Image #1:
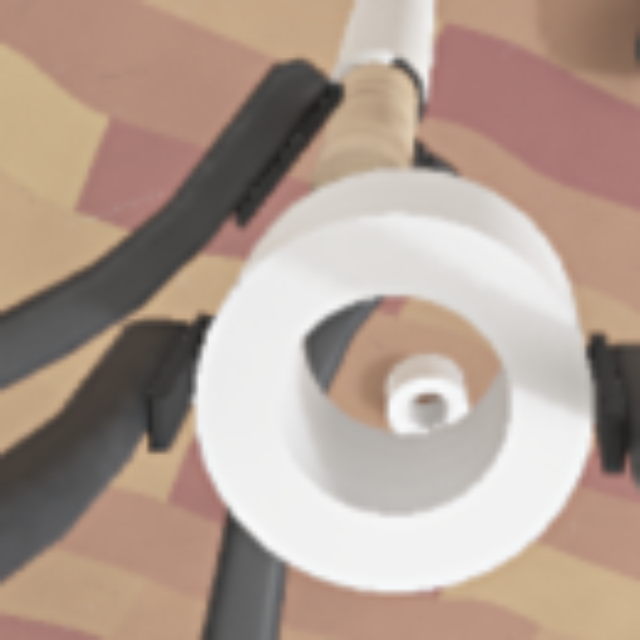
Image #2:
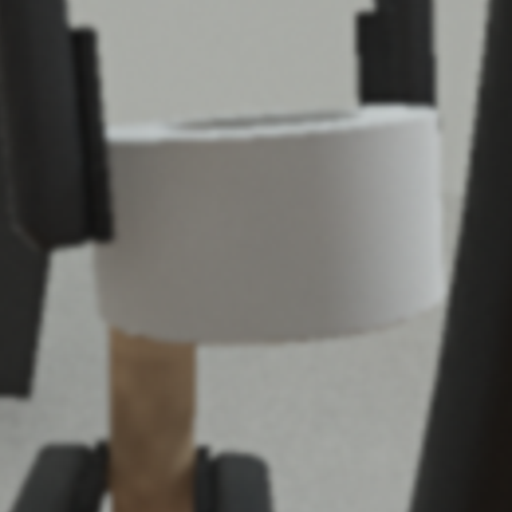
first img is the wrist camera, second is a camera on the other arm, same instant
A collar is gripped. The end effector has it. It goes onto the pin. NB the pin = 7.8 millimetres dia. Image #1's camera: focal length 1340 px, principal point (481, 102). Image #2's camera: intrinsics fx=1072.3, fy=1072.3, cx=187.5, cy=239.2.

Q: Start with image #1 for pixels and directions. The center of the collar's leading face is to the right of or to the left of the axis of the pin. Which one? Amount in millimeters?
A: 5.0 mm right
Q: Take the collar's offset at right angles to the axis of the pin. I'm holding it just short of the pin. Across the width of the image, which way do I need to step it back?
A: To the left.
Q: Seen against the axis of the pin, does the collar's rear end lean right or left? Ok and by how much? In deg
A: 1.4 degrees left
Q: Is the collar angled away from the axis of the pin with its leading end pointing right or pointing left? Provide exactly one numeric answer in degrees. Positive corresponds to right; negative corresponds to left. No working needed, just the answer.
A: 1.4
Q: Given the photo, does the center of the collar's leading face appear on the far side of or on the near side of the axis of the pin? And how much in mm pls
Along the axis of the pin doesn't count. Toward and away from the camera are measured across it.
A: 10.4 mm to the far side
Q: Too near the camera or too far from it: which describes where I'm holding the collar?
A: Too far from it.
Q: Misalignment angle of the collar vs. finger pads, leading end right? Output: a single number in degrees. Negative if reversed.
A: -0.6
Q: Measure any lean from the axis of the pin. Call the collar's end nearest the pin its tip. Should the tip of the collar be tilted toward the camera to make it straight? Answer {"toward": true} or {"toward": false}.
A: {"toward": true}
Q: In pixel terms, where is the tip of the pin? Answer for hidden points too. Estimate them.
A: (359, 193)
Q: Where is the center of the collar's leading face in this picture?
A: (404, 336)
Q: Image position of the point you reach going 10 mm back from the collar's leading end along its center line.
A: (398, 383)
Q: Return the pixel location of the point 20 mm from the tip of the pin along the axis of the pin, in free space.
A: (337, 306)
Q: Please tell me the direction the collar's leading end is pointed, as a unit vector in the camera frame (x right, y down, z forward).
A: [-0.01, -0.17, 0.98]
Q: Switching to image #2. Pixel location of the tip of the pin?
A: (153, 306)
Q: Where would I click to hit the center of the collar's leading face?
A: (267, 300)
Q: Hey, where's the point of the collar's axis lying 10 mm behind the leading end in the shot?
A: (260, 176)
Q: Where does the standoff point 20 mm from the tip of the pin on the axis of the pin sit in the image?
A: (155, 76)
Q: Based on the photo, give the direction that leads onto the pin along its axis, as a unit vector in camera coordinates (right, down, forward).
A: [-0.02, 0.96, 0.27]
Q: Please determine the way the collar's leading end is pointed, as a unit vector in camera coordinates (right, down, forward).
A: [0.07, 0.98, 0.17]
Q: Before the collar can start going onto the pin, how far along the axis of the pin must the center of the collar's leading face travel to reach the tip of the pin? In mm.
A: 3.0 mm
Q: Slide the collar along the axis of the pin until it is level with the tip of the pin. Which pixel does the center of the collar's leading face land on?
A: (266, 335)
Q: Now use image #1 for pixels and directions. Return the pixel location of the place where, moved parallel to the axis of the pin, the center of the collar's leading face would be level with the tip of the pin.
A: (405, 318)
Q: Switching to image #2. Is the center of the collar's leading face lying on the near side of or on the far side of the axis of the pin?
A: Near side
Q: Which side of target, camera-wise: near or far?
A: Near.
